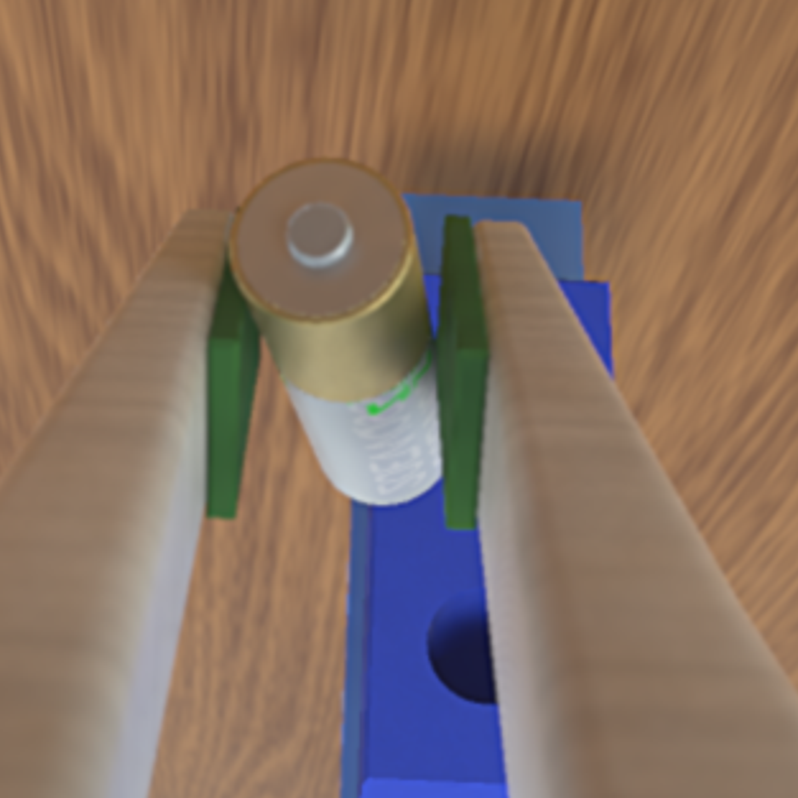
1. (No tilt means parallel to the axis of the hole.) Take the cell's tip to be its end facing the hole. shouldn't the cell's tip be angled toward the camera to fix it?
yes
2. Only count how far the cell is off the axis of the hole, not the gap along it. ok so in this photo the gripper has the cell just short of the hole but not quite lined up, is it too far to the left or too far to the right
too far to the left
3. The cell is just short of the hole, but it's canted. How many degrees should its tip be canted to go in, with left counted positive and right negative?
+7°
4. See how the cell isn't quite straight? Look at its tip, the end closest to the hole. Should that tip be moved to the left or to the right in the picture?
Left
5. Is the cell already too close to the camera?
No
